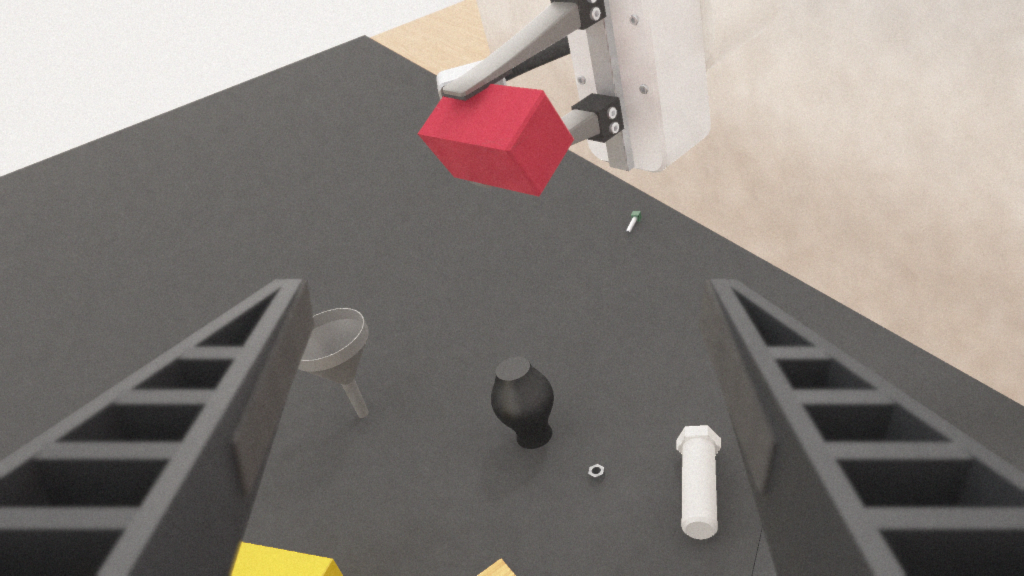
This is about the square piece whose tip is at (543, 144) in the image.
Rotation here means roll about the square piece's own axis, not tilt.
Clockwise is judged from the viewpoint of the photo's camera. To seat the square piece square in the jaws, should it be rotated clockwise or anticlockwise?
clockwise

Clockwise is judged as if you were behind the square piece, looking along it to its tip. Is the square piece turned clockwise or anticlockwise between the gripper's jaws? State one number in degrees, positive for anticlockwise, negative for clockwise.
-24
